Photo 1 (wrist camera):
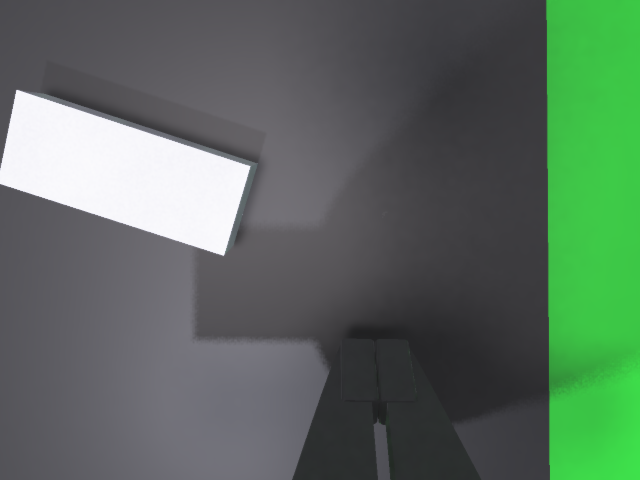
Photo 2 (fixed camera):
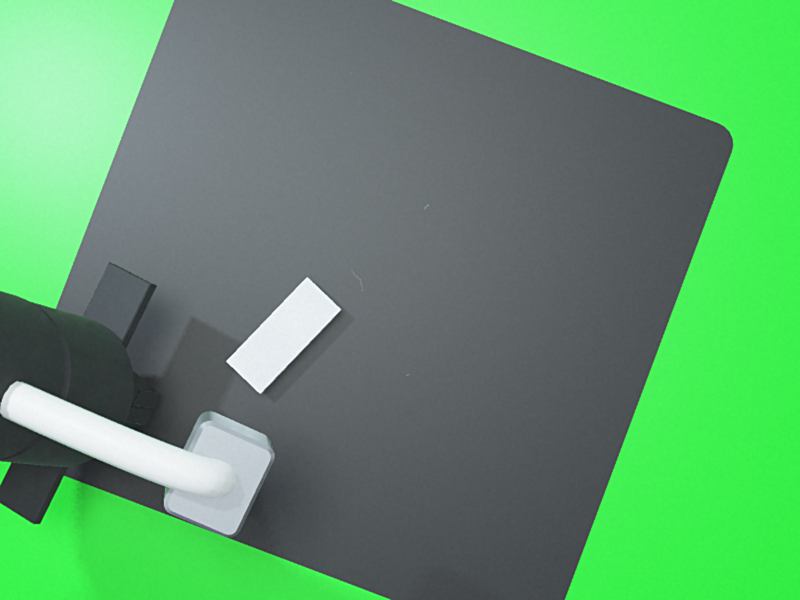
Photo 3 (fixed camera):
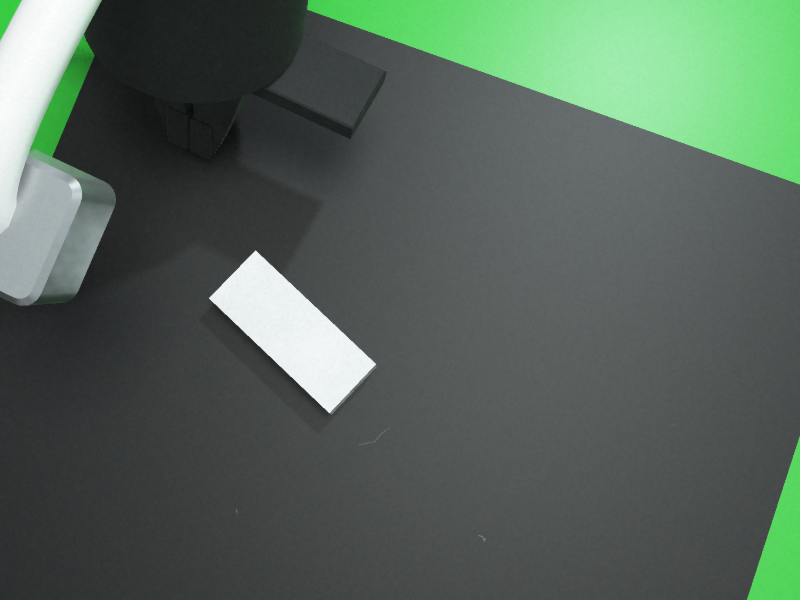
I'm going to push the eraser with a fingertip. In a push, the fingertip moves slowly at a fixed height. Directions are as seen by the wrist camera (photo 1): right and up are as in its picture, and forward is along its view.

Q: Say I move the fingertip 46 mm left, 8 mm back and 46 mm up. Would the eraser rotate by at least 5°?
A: Yes
